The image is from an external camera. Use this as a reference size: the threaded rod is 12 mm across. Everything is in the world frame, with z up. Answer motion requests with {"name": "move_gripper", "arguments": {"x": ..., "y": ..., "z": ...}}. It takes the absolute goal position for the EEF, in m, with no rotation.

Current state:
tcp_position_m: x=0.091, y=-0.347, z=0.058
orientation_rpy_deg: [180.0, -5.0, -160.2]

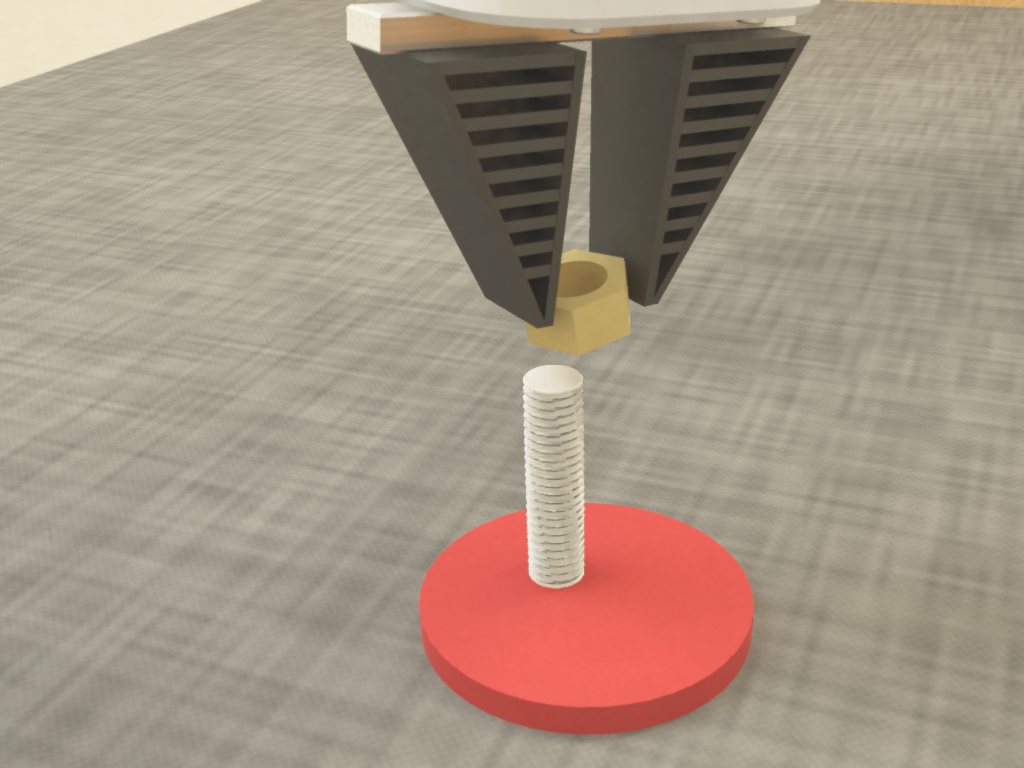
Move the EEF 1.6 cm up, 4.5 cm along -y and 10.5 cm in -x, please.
{"name": "move_gripper", "arguments": {"x": -0.014, "y": -0.392, "z": 0.074}}
